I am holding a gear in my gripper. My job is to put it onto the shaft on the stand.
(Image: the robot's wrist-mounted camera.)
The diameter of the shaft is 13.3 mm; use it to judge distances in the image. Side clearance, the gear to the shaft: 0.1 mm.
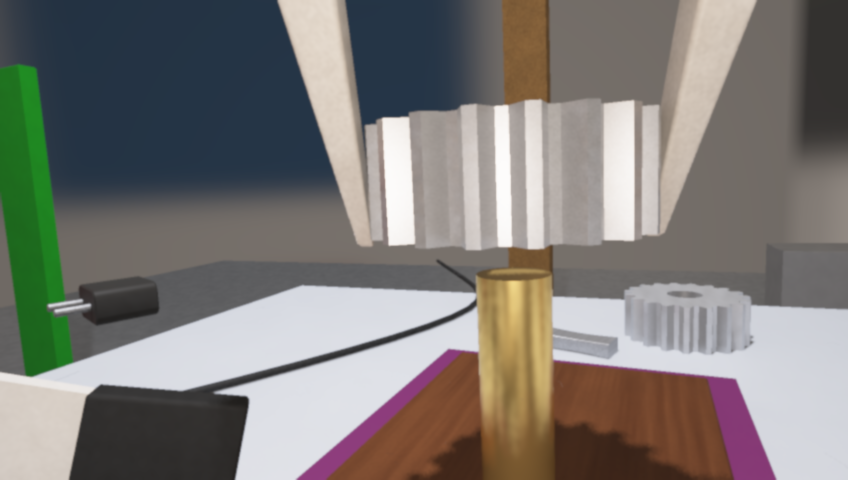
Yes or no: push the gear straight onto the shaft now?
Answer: No. Move the gear 0.6 mm right and 3.2 mm farther from the camera. Then guide it straight on.
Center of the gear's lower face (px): [508, 230]
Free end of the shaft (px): [513, 273]
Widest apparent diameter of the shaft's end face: 76 px
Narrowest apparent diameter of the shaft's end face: 14 px
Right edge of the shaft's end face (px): [551, 273]
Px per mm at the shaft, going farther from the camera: 1.0
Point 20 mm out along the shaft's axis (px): [510, 160]
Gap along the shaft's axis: 8.0 mm
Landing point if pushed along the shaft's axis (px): [509, 277]
